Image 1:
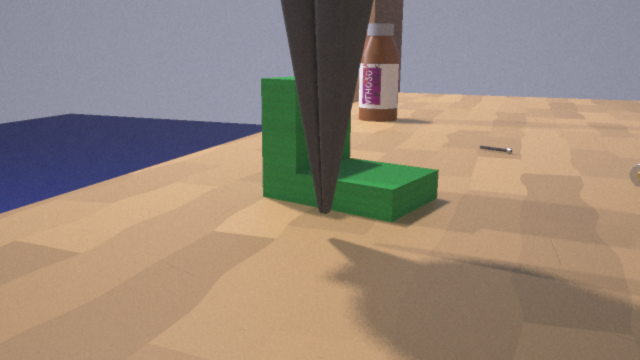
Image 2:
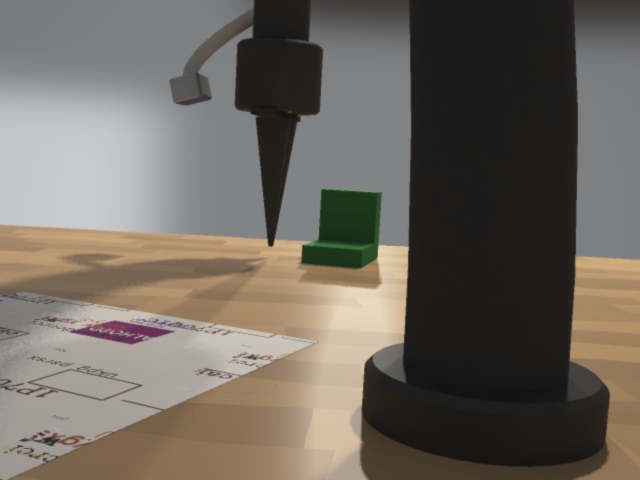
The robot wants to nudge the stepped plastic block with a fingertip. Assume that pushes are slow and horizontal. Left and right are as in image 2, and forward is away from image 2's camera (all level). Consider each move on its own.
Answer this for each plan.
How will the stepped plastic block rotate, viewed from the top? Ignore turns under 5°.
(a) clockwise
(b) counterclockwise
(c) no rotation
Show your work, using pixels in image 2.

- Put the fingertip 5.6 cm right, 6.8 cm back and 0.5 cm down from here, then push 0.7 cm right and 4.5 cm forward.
Center of mass: (345, 234)
Path: (329, 264) to (337, 258)
Looking along the push, its line passes 0.1 cm left of the center of mass.
That leaves almost no lever to turn it.
Answer: c

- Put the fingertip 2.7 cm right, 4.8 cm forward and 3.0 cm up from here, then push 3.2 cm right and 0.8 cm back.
Center of mass: (345, 234)
Path: (302, 212) to (333, 215)
Looking along the push, its line passes 1.4 cm left of the center of mass.
Pushing on the left turns it clockwise.
Answer: a

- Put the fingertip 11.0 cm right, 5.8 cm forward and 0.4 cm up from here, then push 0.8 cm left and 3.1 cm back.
Center of mass: (345, 234)
Path: (381, 242) to (375, 244)
Looking along the push, its line passes 2.8 cm left of the center of mass.
Pushing on the left turns it clockwise.
Answer: a
